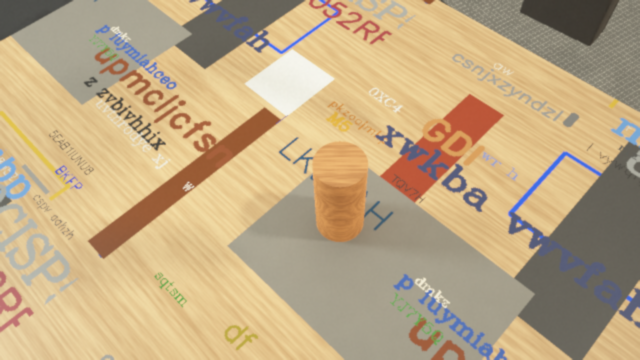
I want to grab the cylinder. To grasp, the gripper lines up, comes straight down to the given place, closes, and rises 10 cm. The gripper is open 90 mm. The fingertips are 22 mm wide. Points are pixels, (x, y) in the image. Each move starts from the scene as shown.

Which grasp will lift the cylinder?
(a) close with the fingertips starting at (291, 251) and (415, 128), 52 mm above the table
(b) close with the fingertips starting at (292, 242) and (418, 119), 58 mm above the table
(a)

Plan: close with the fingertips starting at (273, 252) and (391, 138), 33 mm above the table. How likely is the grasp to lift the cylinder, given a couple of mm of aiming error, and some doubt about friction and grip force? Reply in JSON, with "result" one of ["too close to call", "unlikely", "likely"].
{"result": "likely"}

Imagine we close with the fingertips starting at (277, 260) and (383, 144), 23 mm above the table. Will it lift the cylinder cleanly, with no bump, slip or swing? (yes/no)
yes

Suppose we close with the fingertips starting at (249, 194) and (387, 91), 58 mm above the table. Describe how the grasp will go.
The fingers miss it, and close on air.

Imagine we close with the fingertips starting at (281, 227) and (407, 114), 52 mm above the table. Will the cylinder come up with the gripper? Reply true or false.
true

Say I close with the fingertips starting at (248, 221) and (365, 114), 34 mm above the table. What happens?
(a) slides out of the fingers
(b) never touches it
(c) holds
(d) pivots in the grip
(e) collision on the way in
a
